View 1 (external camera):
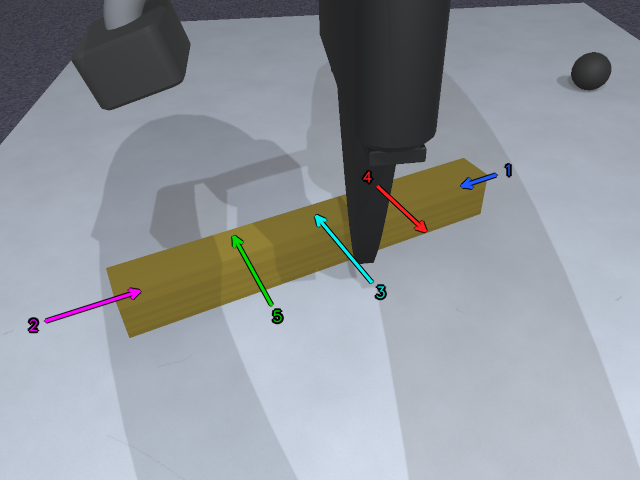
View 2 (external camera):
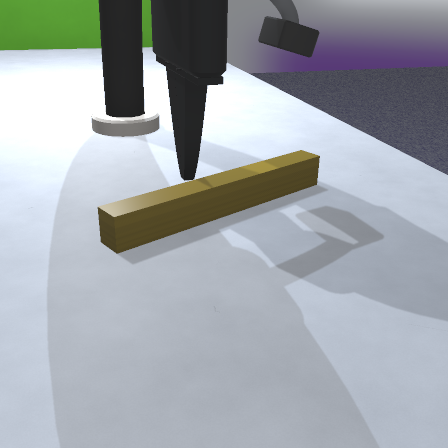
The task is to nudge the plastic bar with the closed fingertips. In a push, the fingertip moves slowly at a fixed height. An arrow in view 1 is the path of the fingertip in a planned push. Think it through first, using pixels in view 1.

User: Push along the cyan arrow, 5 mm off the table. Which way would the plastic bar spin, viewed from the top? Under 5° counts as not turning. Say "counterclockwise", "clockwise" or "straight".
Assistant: Center of mass: (315, 237)
Path: (371, 281) to (316, 216)
Looking along the push, its line passes 16 mm right of the center of mass.
Pushing on the right turns it counterclockwise.
Answer: counterclockwise
